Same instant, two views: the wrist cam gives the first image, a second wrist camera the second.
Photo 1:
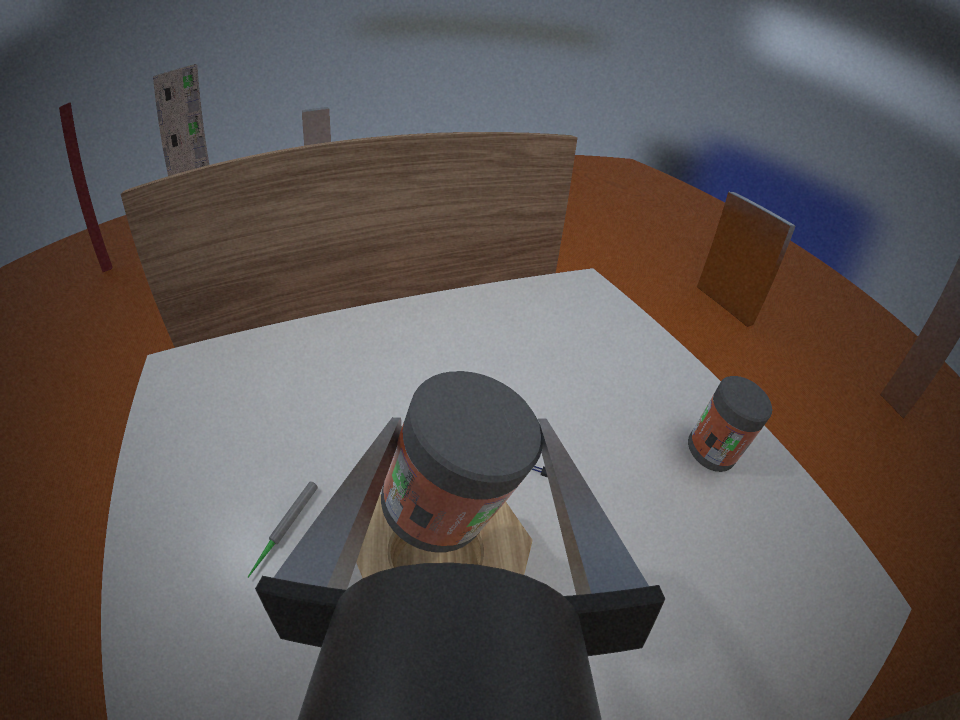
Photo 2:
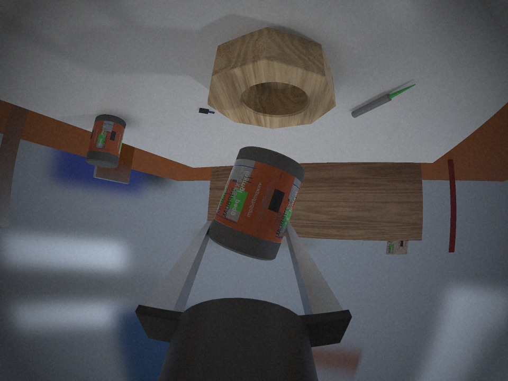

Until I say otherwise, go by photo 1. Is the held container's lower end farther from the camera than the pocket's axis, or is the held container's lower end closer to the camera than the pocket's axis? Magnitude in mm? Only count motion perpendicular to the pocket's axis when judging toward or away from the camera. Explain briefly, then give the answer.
Photo 1: leading end at [433, 504], pocket at [435, 550]
Photo 2: leading end at [272, 160], pocket at [275, 102]
Let g be the gap along the axis, d the offset away from photo 1's camera, and s the offset to the right in photo 1
s ≈ 0.7 mm
In photo 1 it looks 27.7 mm out along the axis: 0.38 g + 0.92 d = 27.7
In photo 2 it looks 53.6 mm out along the axis: 0.86 g + 0.51 d + 0.03 s = 53.6
Solving: g = 58.9 mm, d = 5.8 mm
Answer: 5.8 mm farther

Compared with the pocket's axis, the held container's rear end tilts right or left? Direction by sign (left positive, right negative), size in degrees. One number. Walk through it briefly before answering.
Leading end at [433, 504]
50 mm back along its center line: [457, 460]
If it were straight, that would be at [429, 457]
The difference has a component of 27.7 px right
At about 1.99 px/mm, that's 27.7 / 1.99 = 13.9 mm
Its rear end leans asin(13.9 / 50) = 16° that way, so its leading end points left
Answer: -16

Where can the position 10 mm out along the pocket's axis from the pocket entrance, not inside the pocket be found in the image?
[435, 545]

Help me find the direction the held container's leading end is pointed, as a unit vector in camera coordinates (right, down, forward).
[-0.34, 0.73, 0.60]

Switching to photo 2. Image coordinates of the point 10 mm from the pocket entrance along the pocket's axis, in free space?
[274, 110]

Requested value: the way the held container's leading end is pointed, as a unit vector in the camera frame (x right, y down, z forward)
[0.34, -0.93, 0.11]

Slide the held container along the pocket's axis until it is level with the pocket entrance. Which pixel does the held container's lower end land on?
[274, 104]

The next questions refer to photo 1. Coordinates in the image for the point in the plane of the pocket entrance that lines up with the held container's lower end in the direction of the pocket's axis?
[435, 543]
